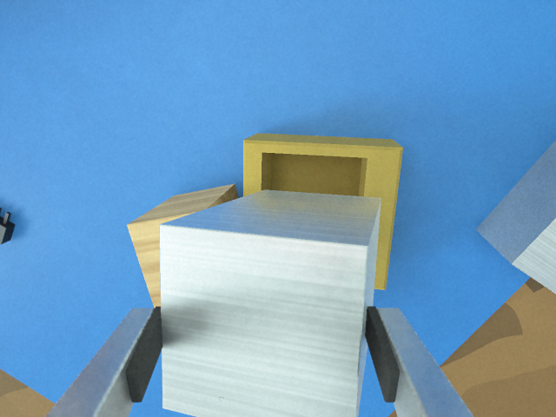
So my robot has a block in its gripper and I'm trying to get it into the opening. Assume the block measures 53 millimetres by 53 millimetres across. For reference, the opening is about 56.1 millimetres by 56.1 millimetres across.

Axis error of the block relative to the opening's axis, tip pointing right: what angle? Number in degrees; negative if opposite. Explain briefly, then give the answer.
Tip at (317, 250)
50 mm back along its center line: (289, 287)
If it were straight, that would be at (311, 306)
The difference has a component of 24.1 px left
At about 2.96 px/mm, that's 24.1 / 2.96 = 8.1 mm
Its back end leans asin(8.1 / 50) = 9° that way, so its tip points right
Answer: 9
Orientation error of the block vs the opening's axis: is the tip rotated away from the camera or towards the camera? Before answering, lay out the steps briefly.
Tip at (317, 250)
50 mm back along its center line: (289, 287)
If it were straight, that would be at (311, 306)
The difference has a component of 13.0 px towards the camera
At about 2.63 px/mm, that's 13.0 / 2.63 = 4.9 mm
Its back end leans asin(4.9 / 50) = 6° that way, so its tip points away from the camera
Answer: away
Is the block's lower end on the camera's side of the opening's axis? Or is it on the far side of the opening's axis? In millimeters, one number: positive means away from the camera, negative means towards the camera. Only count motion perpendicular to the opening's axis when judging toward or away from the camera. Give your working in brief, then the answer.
Tip at (317, 250), opening at (310, 205)
Gap along the axis ≈ 39.1 mm
Pushed straight in, it lands at (320, 223)
Its miss has a component of 16.2 px away from the camera
Scale that way ≈ 1.72 px/mm
Offset = 16.2 / 1.72 = 9.4 mm
Answer: 9.4
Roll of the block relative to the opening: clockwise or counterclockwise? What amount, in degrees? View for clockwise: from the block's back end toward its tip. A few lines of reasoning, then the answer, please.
Across its tip, its midline runs from (263, 244) to (376, 257)
Matched to the opening, that would run from (263, 243) to (376, 258)
So it's rolled about 1° counterclockwise
Answer: counterclockwise, 1 degree
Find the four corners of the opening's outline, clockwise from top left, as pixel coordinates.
(261, 152), (367, 157), (357, 257), (259, 248)
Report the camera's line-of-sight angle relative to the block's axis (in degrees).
18 degrees
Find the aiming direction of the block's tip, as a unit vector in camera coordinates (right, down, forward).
[0.29, -0.15, 0.95]
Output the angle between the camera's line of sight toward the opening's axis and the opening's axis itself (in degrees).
16 degrees
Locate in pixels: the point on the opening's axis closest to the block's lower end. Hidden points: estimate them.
(305, 229)
